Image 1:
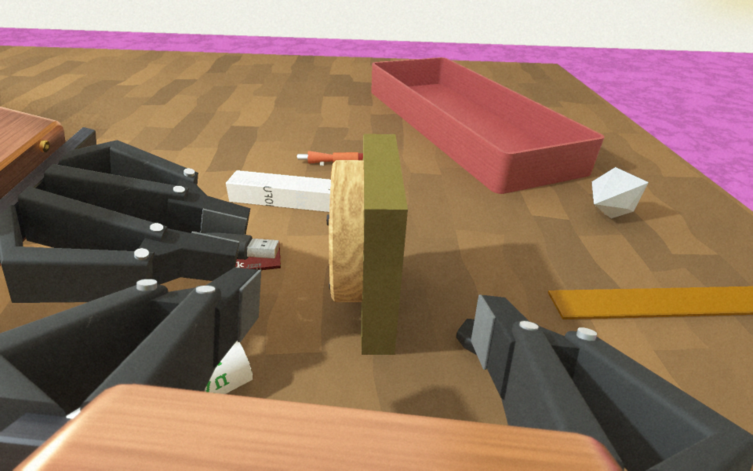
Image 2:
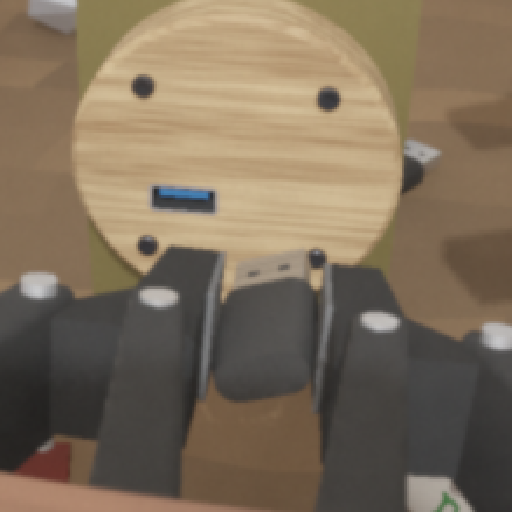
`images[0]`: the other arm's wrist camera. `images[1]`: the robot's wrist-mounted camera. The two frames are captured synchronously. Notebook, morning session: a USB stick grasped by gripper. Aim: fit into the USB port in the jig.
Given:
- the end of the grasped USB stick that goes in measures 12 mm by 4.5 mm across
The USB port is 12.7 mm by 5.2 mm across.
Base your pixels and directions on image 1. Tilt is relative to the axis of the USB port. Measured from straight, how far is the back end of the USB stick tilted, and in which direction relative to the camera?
4°, toward the camera

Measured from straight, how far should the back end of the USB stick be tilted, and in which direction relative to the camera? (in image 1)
4°, away from the camera

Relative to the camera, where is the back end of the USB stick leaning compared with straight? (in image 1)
Toward the camera

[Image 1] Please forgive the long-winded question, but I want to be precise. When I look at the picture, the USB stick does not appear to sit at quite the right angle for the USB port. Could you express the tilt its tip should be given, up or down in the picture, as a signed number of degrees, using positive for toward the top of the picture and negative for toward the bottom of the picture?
+4°

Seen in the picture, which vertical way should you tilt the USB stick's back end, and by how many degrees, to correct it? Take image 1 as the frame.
Down, 4°

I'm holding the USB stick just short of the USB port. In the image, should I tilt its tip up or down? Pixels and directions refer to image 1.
Up

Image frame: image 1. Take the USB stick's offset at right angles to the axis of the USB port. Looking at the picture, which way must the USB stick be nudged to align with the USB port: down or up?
Up

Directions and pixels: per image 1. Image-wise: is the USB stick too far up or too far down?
Too far down

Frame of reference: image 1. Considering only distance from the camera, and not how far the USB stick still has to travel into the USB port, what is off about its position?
It is too close to the camera
